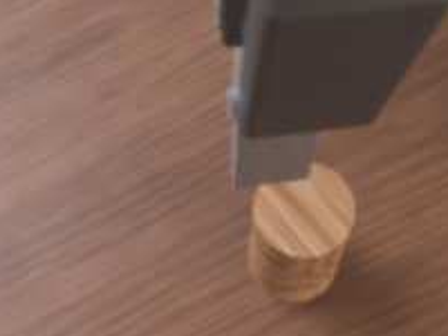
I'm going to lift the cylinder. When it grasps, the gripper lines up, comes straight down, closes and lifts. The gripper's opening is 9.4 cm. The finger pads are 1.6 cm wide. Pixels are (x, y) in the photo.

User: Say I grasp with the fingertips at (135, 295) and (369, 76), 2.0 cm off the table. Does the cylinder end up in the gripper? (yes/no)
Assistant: no
